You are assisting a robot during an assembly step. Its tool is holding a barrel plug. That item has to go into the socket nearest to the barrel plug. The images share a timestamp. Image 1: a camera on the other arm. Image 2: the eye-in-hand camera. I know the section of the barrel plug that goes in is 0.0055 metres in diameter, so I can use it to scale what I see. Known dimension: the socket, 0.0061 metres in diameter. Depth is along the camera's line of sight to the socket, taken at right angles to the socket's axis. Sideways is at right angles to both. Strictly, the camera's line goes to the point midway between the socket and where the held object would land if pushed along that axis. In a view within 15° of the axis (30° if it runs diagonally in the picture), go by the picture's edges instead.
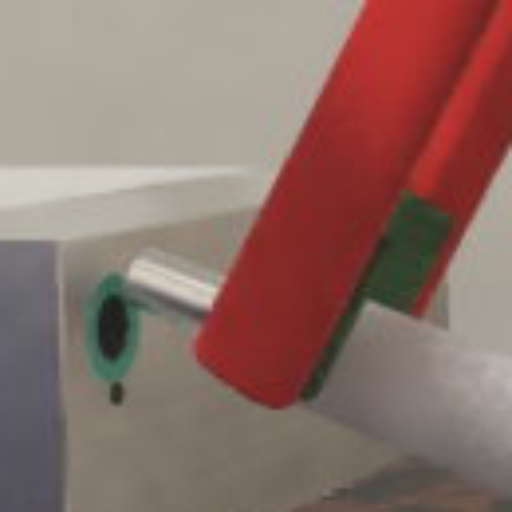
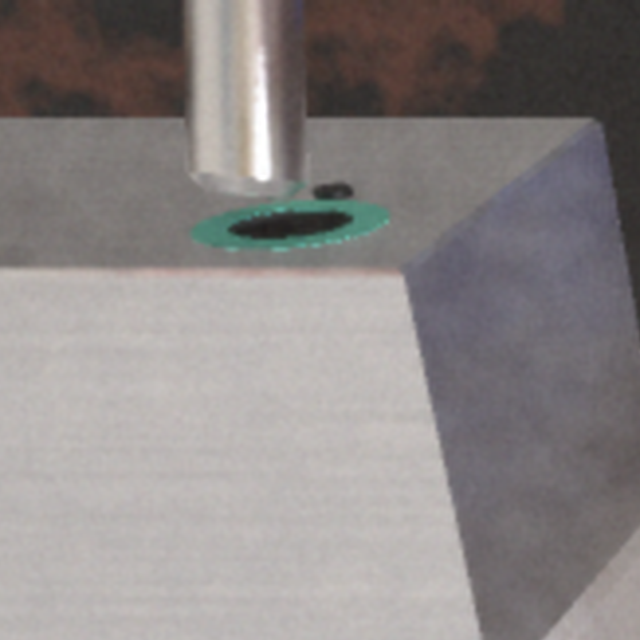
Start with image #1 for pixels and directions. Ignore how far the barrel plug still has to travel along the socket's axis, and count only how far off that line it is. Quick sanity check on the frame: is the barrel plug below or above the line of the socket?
Above

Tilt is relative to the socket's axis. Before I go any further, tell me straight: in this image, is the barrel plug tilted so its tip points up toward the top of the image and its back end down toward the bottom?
Yes

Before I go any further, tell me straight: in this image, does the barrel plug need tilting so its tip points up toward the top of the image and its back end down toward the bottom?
No

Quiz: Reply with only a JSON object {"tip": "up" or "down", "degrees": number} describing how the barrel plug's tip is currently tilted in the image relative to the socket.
{"tip": "up", "degrees": 18}

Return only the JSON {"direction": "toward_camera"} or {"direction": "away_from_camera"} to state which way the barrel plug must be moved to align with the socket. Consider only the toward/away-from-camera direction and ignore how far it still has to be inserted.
{"direction": "away_from_camera"}

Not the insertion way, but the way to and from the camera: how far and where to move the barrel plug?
1.0 mm farther from the camera

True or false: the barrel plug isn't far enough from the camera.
True

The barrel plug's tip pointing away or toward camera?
away
